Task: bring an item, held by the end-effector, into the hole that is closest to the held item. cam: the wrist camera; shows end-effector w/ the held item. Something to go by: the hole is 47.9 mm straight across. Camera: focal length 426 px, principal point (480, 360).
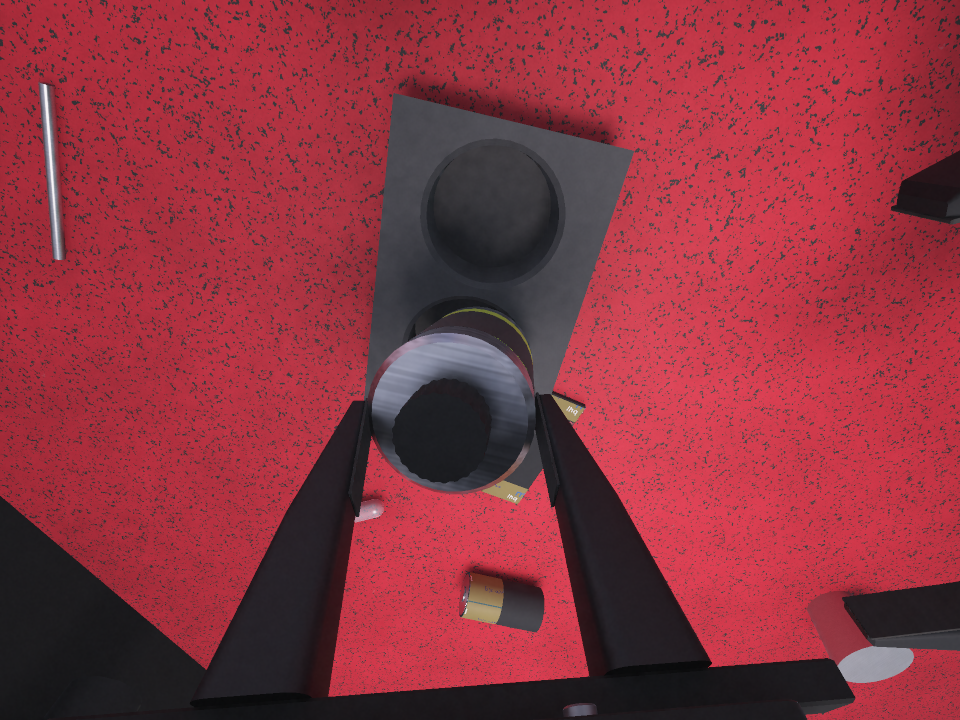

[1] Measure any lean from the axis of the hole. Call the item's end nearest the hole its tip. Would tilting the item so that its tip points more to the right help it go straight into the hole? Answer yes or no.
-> no

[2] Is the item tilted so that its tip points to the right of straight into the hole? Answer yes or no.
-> yes

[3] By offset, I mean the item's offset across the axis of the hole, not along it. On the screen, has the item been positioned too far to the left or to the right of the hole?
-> It has been positioned too far to the right.

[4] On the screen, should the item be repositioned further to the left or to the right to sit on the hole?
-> It should be repositioned further to the left.

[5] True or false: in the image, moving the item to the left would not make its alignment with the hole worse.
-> True

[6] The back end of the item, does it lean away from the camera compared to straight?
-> No

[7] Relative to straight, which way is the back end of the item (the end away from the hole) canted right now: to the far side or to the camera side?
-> Camera side
